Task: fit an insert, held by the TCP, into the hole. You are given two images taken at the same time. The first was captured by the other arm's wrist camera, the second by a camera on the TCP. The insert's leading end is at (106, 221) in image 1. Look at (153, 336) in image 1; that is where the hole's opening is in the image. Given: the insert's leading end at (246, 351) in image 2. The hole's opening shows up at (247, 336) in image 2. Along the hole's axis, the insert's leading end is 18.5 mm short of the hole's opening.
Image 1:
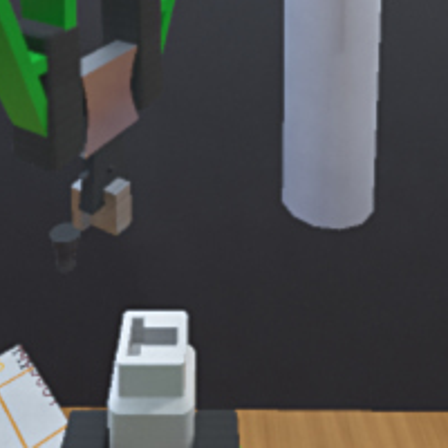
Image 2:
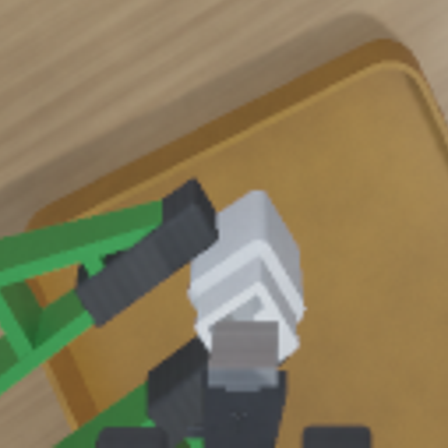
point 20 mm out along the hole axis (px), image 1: (152, 231)
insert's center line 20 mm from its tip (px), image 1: (102, 123)
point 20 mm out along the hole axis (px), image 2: (247, 444)
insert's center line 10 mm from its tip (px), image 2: (241, 414)
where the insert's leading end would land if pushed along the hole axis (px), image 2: (246, 263)
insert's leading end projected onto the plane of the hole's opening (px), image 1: (107, 313)
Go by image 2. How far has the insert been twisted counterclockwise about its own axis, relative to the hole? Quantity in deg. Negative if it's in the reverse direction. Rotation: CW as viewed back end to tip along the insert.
-31
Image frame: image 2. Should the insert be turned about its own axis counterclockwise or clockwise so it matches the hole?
counterclockwise
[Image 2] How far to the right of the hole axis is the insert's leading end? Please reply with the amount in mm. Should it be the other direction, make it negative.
0.0
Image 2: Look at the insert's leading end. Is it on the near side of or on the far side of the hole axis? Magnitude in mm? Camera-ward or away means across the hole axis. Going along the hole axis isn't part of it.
10.6 mm to the near side
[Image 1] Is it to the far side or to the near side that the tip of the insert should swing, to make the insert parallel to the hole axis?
near side
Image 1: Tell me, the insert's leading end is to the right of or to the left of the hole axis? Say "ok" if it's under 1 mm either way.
left
